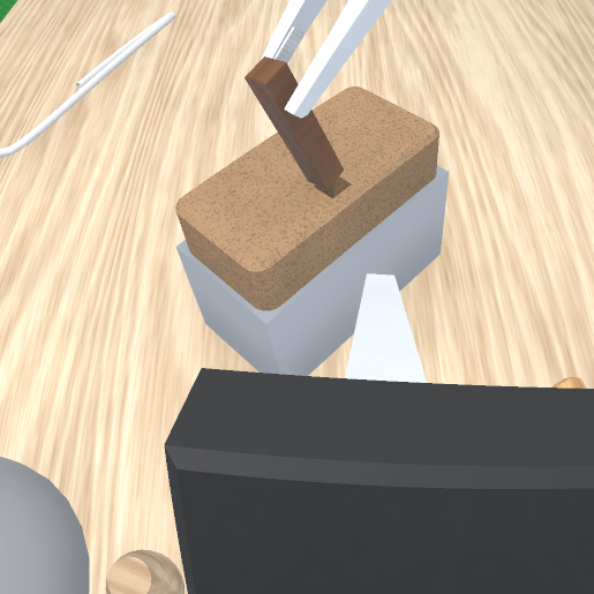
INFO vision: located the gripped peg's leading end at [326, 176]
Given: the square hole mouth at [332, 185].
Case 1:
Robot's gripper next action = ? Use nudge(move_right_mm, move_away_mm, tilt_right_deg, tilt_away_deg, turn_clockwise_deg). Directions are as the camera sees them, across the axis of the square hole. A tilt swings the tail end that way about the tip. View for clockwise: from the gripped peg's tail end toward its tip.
nudge(1.7, -1.2, 17, 6, 4)
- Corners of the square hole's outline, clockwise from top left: [312, 186], [332, 172], [351, 184], [332, 198]
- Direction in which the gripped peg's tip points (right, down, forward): [0.29, 0.48, 0.83]
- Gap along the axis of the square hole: 3.1 mm
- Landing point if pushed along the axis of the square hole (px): [327, 183]
